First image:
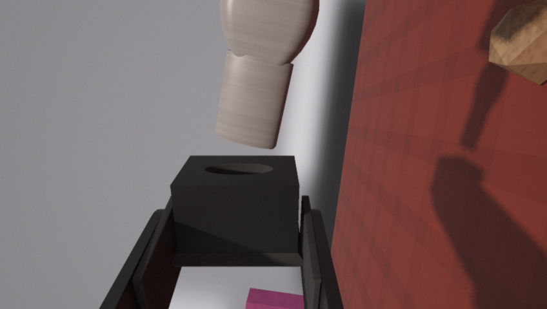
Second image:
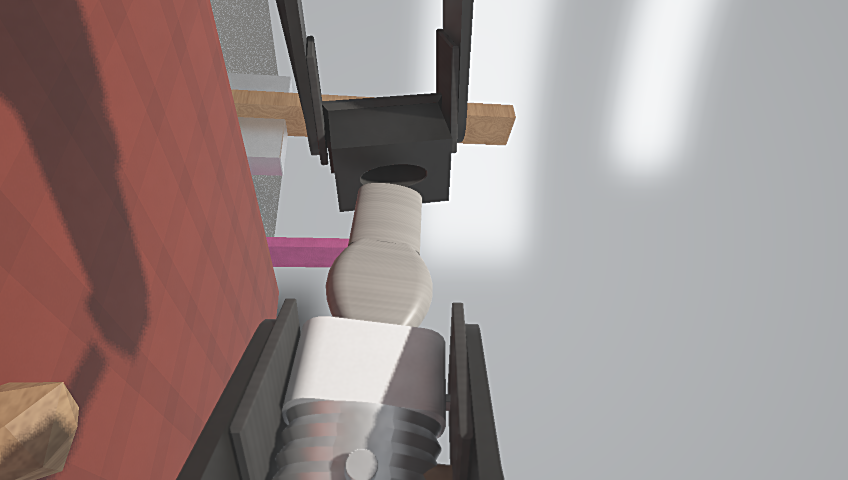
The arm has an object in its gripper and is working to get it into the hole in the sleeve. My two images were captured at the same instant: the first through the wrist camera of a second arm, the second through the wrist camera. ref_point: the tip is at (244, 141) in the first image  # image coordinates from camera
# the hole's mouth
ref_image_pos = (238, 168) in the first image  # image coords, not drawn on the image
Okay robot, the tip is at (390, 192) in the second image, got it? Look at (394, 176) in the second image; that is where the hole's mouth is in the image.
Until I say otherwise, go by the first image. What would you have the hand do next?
Tilt the object's rear end 11° left, pivoting on its tip. Twist it 9° counterclockwise, as seen from its rear end. Shift the object 1.8 mm left and 1.3 mm away from the camera. Then push it straight in.
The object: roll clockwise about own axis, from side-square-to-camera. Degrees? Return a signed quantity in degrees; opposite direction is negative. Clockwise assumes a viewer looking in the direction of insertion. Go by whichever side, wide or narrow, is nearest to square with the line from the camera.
10
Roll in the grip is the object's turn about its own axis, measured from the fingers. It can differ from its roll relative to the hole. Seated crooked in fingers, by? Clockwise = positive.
+9°
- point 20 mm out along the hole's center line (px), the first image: (236, 95)
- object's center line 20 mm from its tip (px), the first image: (259, 63)
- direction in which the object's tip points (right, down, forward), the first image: [-0.20, 0.92, 0.35]
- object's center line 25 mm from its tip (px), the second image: (382, 261)
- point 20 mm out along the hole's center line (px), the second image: (405, 225)
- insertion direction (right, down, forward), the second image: [-0.18, -0.67, 0.72]
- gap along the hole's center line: 8.2 mm
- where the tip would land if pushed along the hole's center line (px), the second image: (386, 174)
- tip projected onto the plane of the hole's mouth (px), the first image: (245, 170)
